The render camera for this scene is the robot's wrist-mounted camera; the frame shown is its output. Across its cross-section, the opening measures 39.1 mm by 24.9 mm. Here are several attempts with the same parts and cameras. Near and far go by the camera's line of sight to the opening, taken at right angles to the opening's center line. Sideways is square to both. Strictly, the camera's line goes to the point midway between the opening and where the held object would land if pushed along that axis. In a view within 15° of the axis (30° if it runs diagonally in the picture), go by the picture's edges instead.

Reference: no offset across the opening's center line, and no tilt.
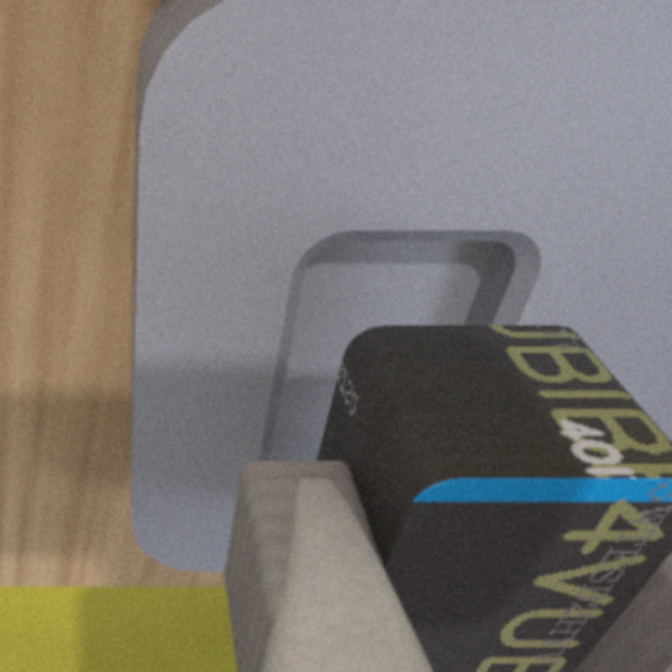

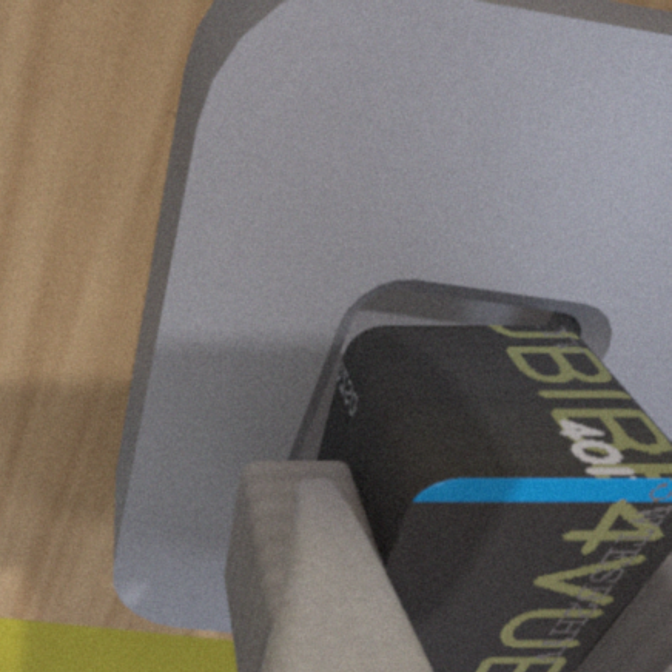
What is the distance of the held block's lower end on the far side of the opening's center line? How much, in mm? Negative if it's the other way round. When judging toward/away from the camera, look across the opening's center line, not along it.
0.0
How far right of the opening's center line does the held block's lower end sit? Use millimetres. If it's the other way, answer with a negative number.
0.1
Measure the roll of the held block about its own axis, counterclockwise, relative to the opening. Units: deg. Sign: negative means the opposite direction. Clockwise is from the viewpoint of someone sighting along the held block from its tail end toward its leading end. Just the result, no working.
8
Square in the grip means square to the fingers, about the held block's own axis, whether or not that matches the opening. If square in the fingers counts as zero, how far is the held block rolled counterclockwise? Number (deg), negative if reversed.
0
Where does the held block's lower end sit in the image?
(413, 473)
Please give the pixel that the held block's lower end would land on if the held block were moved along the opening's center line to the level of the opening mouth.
(408, 462)

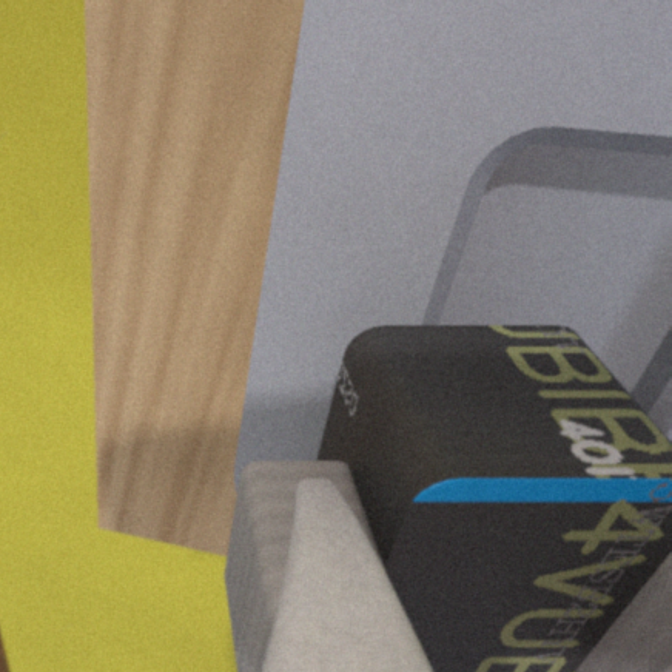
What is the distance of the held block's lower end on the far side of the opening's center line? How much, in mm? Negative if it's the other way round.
8.0
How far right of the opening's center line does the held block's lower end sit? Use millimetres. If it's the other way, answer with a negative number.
-14.9
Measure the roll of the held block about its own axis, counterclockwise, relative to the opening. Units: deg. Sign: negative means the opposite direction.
0
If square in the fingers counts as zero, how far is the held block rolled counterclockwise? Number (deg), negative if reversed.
0
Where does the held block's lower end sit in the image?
(413, 473)
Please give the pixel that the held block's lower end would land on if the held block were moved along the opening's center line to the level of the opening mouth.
(415, 434)

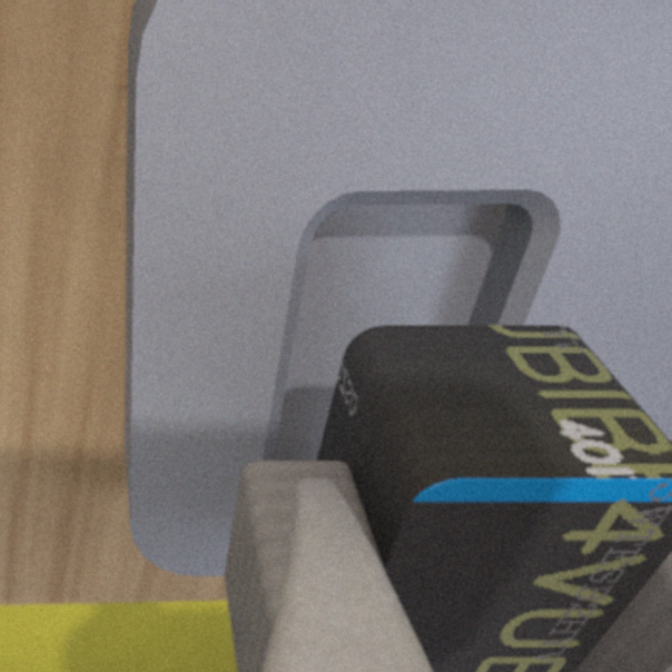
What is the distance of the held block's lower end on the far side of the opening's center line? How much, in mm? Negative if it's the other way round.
4.5
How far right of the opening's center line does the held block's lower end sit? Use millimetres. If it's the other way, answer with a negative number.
-3.4
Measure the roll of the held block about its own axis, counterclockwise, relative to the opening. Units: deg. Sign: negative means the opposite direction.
0
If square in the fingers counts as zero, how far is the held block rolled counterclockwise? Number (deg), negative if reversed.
0
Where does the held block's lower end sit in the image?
(413, 473)
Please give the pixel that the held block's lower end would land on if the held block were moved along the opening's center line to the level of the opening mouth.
(380, 413)

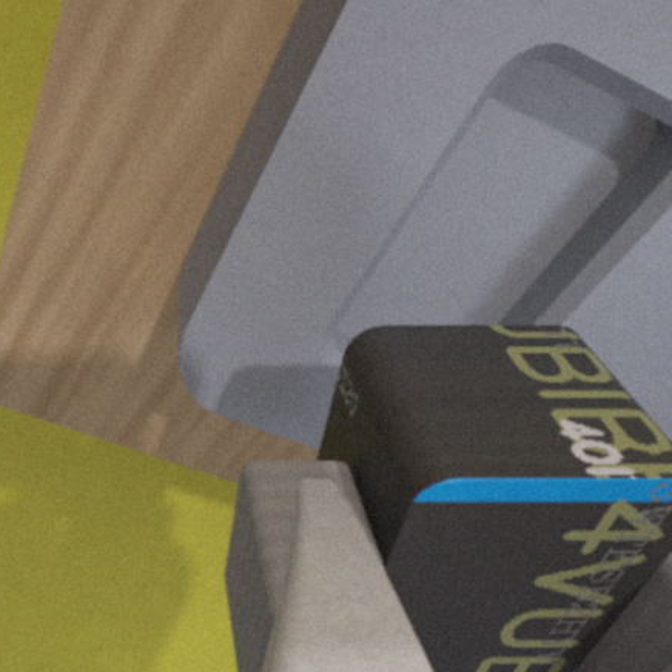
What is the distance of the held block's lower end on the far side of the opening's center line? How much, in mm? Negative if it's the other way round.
3.3
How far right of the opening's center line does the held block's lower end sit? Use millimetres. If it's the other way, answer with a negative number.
-17.3
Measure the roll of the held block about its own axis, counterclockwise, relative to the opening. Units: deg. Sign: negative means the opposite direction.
20
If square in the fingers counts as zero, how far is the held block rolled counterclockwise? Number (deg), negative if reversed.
0
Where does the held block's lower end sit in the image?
(413, 473)
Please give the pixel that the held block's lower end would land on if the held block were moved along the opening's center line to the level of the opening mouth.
(372, 349)

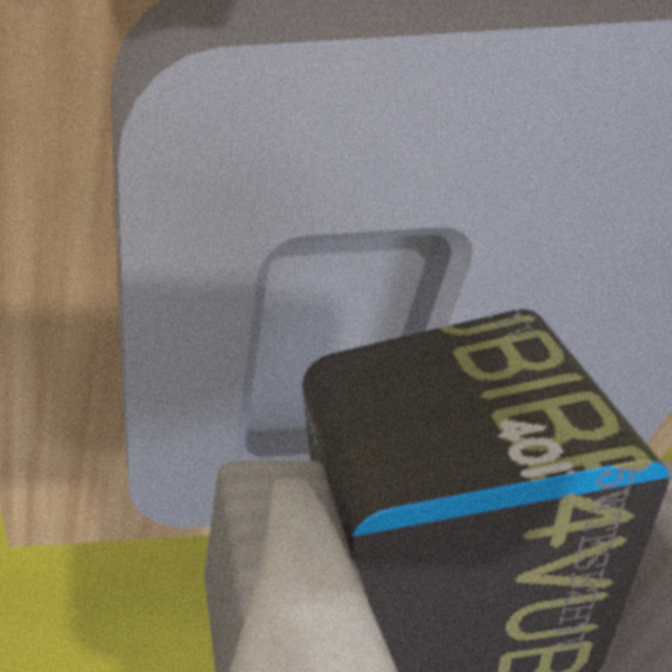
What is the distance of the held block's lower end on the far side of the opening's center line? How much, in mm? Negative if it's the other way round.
-6.6
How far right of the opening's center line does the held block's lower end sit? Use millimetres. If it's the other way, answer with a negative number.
3.9
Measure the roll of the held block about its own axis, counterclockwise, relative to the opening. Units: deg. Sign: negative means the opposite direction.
13
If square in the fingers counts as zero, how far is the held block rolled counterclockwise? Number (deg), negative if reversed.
16
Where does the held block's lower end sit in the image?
(416, 473)
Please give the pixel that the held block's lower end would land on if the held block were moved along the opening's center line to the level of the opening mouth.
(351, 325)

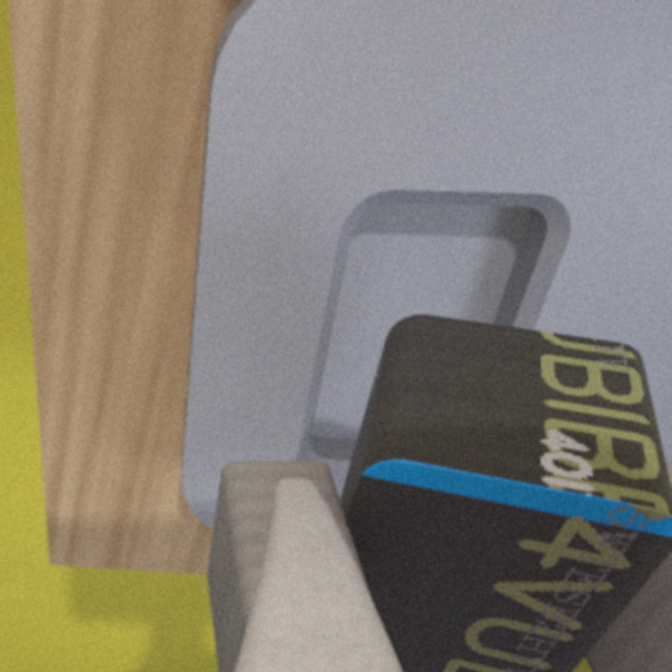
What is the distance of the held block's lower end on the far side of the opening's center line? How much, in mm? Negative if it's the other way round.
1.1
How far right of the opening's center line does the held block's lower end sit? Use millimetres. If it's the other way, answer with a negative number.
-2.4
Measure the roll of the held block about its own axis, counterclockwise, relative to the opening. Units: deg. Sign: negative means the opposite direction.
0
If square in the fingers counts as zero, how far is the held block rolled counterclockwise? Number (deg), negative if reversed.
2
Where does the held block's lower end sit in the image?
(456, 473)
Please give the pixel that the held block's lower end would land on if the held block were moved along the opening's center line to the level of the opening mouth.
(405, 369)

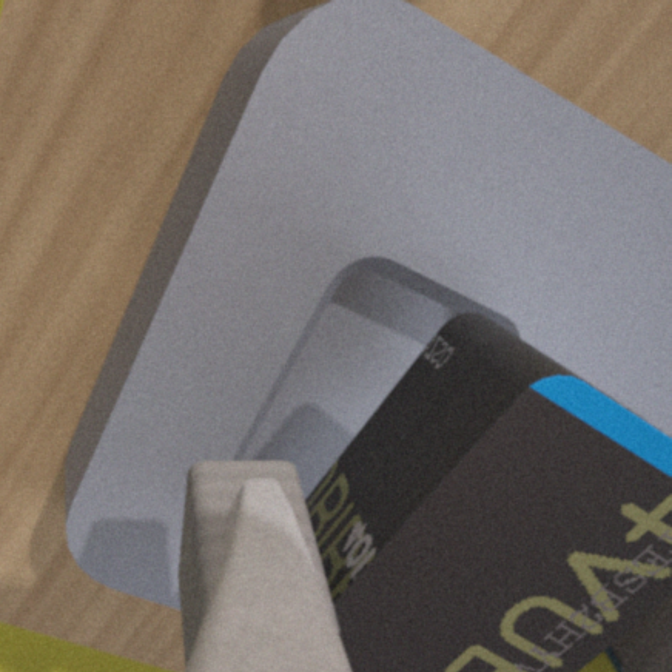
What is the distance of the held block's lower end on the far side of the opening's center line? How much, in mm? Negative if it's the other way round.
2.8
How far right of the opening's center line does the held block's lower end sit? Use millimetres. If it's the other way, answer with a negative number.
2.3
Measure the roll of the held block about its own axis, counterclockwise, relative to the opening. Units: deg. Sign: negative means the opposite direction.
-5
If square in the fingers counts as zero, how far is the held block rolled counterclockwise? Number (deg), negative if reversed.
-29
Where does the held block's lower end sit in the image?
(428, 494)
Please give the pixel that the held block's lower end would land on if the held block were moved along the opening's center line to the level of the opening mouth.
(379, 441)
